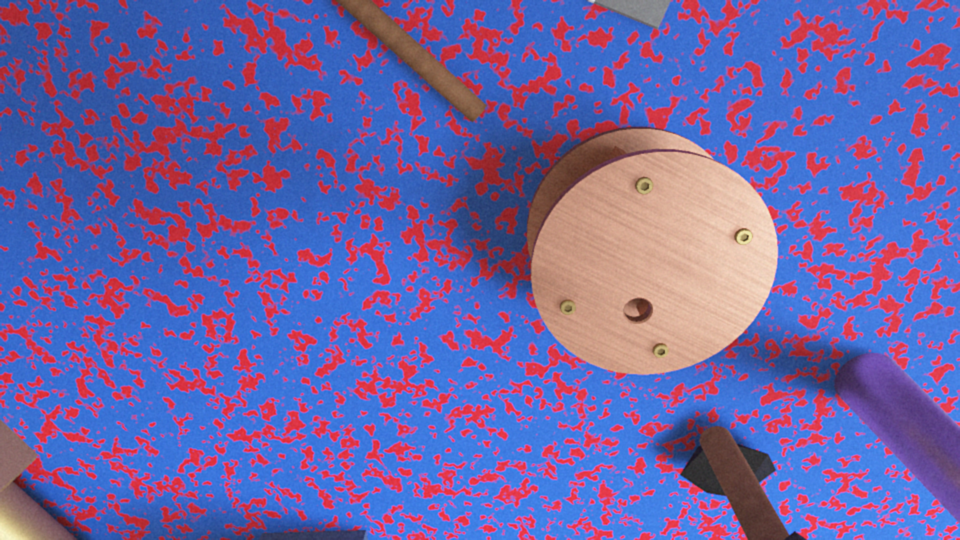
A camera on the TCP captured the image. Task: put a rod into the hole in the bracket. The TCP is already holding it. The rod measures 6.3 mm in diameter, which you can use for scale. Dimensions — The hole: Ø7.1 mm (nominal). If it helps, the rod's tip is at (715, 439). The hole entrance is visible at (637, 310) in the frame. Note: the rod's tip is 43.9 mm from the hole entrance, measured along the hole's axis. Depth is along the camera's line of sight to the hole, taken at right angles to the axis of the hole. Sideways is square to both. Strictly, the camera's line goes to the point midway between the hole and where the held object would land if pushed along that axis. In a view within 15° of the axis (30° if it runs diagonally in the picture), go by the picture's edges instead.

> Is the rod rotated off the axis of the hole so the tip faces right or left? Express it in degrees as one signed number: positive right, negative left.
-1

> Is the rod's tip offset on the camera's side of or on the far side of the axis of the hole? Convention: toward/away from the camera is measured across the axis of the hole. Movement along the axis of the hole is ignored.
Far side

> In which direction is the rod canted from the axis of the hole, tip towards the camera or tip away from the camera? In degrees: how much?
2° away
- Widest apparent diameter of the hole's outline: 27 px
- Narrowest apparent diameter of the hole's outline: 23 px
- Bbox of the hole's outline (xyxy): [624, 299, 651, 322]
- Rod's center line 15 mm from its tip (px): (743, 490)
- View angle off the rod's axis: 41°
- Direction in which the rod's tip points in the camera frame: [0.03, -0.36, 0.93]
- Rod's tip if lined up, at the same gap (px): (682, 412)
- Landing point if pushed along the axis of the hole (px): (662, 332)
